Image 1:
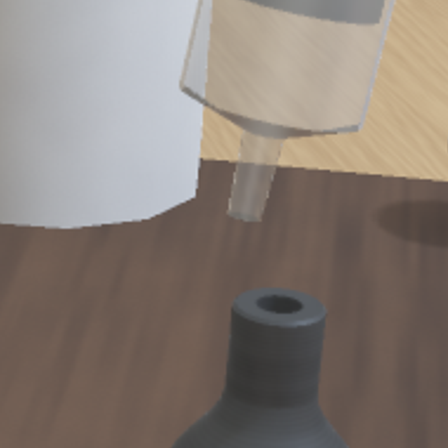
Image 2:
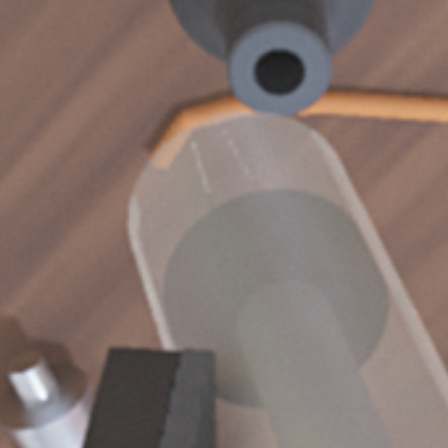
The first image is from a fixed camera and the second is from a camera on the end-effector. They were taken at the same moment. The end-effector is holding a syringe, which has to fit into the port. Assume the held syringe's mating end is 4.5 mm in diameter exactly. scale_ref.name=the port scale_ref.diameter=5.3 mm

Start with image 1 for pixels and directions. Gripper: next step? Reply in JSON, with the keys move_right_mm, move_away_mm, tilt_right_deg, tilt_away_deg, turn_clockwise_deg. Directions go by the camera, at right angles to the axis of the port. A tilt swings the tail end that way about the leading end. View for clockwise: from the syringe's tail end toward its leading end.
{"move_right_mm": 4.8, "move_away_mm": 5.0, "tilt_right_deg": -8, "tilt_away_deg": -8, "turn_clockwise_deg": 0}
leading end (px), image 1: [243, 216]
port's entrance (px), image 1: [279, 304]
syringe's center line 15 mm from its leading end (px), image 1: [276, 82]
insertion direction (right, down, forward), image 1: [-0.04, 0.91, 0.41]
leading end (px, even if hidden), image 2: [211, 143]
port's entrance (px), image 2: [279, 72]
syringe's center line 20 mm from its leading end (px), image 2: [258, 258]
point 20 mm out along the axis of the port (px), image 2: [287, 180]
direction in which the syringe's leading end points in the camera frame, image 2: [-0.26, -0.63, 0.73]
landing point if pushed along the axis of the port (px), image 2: [210, 81]
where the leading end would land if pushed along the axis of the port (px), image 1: [234, 317]
